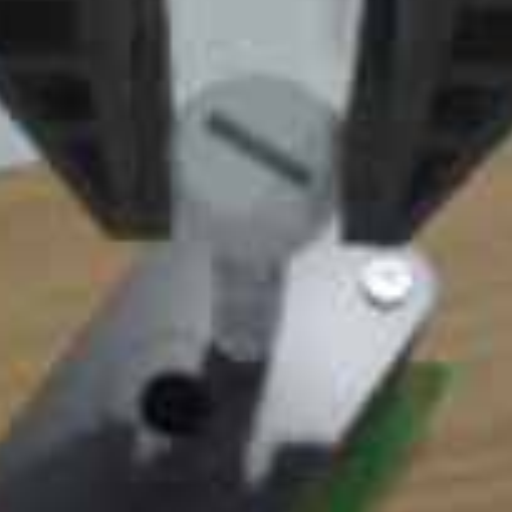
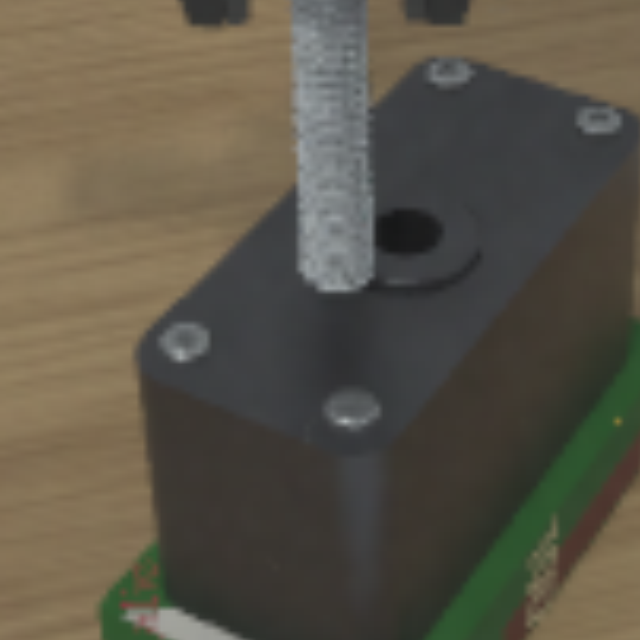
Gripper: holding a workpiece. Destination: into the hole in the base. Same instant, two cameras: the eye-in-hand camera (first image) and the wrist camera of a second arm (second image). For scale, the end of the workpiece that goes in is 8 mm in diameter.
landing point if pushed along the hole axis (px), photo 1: (244,333)
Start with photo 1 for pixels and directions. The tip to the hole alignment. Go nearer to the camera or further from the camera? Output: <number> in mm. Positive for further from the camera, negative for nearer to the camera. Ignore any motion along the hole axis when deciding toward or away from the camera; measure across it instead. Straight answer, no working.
-8.7
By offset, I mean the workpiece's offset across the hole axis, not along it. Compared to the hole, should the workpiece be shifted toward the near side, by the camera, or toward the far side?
Toward the near side, 8.7 mm.
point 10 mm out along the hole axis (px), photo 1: (173,374)
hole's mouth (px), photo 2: (405,232)
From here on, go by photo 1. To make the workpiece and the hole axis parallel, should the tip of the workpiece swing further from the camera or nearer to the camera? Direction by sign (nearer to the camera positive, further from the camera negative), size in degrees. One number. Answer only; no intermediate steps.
3.2
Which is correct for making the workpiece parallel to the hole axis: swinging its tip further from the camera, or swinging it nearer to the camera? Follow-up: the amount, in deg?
3.2° nearer
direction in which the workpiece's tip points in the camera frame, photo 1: [0.03, 0.23, 0.97]
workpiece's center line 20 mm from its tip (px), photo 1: (250,266)
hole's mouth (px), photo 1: (174,404)
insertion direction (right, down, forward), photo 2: [0.02, 0.80, 0.61]
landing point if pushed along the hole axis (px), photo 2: (338,284)
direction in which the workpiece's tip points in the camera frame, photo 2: [0.02, 0.83, 0.56]
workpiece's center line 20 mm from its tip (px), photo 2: (332,115)
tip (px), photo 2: (338,271)
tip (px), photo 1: (245,327)
